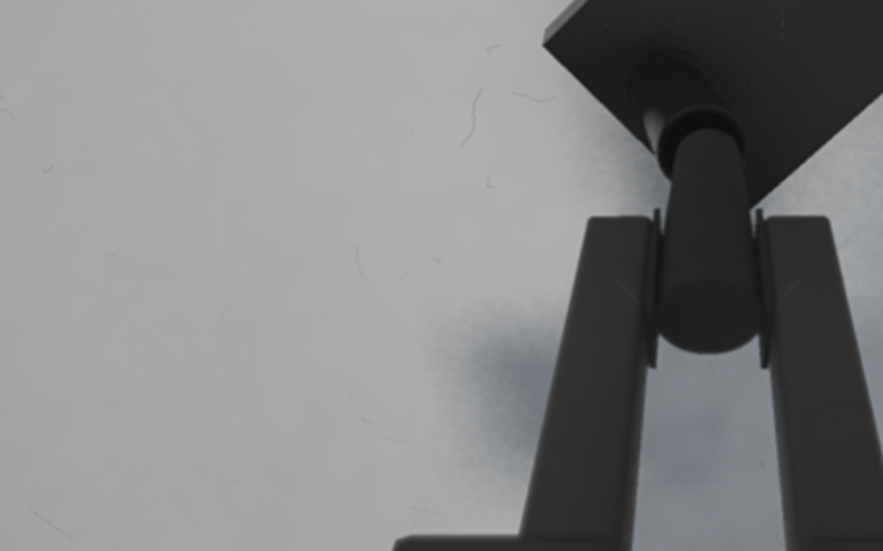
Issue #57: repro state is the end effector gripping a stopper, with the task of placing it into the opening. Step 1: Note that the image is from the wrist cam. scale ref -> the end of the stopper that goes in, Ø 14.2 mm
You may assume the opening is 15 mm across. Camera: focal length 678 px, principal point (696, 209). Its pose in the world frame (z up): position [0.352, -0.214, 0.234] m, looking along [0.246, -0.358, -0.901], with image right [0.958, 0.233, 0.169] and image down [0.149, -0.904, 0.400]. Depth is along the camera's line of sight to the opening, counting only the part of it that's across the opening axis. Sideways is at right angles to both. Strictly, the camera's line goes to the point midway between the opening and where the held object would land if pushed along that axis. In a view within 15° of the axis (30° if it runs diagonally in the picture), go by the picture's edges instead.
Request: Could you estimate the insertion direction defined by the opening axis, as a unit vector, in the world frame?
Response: [0.00, 0.00, -1.00]
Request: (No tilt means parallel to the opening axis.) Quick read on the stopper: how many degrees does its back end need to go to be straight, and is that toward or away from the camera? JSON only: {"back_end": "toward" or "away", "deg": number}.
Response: {"back_end": "toward", "deg": 8}
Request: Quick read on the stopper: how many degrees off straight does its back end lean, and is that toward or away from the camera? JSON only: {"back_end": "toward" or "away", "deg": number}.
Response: {"back_end": "away", "deg": 8}
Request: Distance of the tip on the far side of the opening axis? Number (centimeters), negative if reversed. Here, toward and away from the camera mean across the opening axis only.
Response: 0.03
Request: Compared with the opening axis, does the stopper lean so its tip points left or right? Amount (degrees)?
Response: Right, 16°
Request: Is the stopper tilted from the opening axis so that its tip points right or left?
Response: Right
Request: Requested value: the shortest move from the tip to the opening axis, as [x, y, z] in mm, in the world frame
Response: [-0.4, 0.0, 0.0]
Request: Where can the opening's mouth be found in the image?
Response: (703, 150)
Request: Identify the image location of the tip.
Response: (708, 156)
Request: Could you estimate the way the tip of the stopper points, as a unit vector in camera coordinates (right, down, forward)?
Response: [0.01, -0.62, 0.78]
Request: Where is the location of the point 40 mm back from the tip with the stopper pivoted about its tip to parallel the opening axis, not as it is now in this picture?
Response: (764, 257)
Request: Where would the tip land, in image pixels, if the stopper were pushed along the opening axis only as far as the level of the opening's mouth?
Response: (705, 150)
